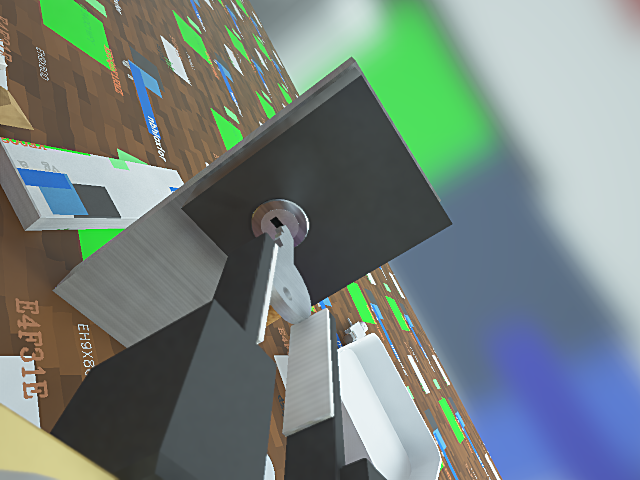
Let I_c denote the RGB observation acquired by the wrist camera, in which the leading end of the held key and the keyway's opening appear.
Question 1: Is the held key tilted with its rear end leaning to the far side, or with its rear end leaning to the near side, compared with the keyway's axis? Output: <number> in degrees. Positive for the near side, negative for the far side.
1
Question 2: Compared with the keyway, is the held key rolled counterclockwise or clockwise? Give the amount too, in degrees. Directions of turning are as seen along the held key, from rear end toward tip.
Clockwise, 3 degrees
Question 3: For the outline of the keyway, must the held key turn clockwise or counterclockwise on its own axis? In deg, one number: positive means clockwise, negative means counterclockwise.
-3
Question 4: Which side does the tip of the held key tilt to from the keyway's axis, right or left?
Left
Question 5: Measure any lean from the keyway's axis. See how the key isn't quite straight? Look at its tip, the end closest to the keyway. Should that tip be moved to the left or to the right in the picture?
Right
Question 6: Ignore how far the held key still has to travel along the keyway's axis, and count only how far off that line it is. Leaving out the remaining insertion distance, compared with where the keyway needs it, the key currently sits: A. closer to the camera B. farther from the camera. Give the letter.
A
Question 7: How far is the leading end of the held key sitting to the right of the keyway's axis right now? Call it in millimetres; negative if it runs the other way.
2
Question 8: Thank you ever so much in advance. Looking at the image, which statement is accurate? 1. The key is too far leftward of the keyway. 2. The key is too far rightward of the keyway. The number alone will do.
2
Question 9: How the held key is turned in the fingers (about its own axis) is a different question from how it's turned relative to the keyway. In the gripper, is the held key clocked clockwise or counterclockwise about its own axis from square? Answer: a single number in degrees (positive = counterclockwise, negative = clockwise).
0
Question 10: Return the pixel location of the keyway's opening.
x=279, y=226
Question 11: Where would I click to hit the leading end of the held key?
x=284, y=228
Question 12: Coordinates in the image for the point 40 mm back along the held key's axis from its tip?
x=281, y=302
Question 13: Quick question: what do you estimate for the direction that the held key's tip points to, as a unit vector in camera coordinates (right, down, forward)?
[-0.08, -0.48, 0.87]
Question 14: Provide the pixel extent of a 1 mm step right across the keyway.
2.9
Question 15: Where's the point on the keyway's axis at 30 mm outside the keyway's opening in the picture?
x=271, y=273
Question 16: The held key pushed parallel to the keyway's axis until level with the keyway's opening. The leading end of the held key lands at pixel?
x=285, y=217
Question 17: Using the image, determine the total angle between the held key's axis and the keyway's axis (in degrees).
3 degrees
